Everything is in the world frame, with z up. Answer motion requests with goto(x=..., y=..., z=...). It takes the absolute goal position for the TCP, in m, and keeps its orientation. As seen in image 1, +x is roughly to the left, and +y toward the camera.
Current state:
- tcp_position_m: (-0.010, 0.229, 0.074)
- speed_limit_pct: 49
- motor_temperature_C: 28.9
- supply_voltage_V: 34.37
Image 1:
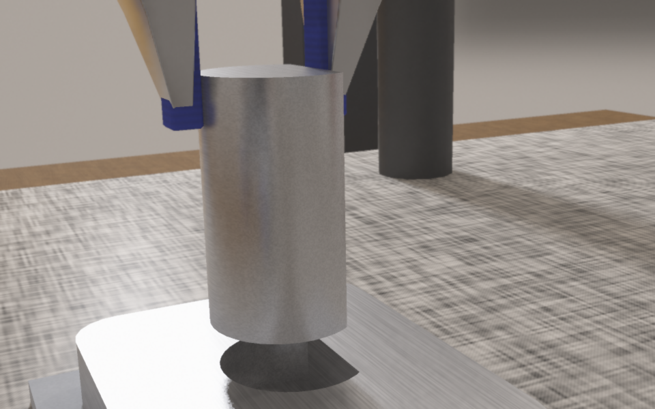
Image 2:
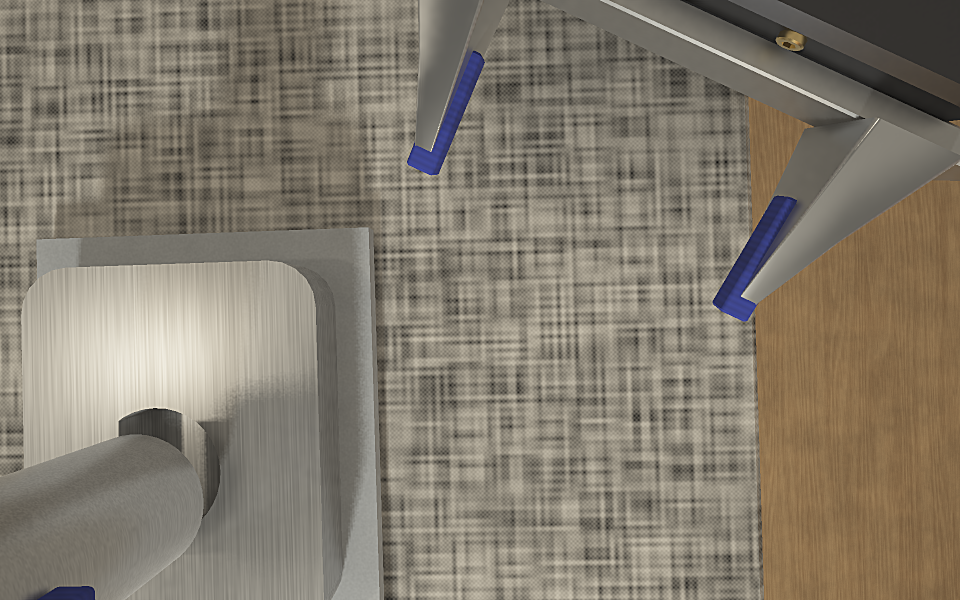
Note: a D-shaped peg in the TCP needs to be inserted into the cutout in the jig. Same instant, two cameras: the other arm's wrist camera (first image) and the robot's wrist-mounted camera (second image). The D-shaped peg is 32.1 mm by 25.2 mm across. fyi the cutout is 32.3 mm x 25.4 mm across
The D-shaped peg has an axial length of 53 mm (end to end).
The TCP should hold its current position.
goto(x=-0.010, y=0.229, z=0.074)
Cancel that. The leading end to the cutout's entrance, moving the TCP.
goto(x=-0.012, y=0.233, z=0.065)
